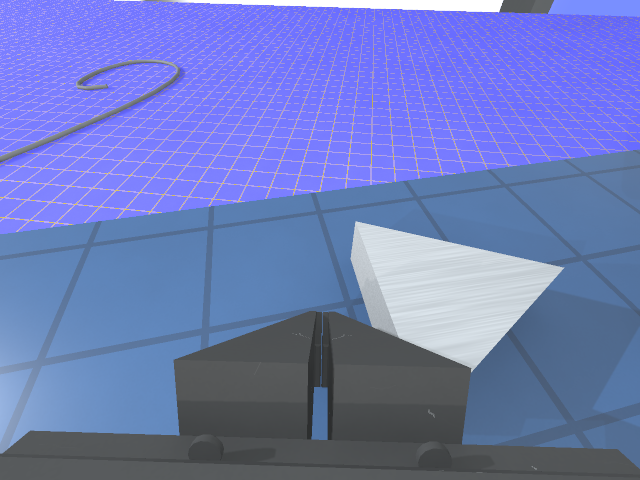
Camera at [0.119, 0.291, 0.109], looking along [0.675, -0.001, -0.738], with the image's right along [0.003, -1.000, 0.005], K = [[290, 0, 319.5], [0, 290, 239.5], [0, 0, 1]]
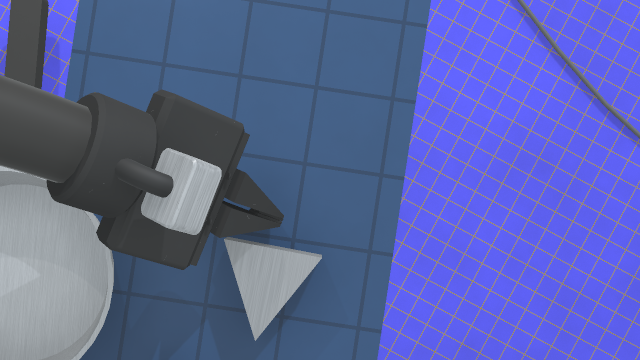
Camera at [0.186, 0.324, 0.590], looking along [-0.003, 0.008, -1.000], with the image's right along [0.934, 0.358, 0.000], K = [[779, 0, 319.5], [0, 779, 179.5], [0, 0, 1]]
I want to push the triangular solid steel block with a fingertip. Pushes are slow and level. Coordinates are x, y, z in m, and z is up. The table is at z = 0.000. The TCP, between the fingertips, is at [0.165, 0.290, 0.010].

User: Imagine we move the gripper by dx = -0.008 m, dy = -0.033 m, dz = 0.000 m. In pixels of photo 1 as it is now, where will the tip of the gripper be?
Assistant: [417, 351]

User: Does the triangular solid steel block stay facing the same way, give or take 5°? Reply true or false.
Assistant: false
